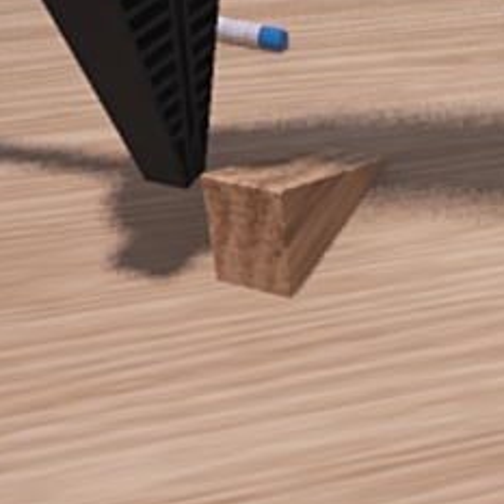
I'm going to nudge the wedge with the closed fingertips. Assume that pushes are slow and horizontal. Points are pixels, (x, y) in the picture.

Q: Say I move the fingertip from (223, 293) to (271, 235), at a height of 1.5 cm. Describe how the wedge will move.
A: It slides along with almost no turn.
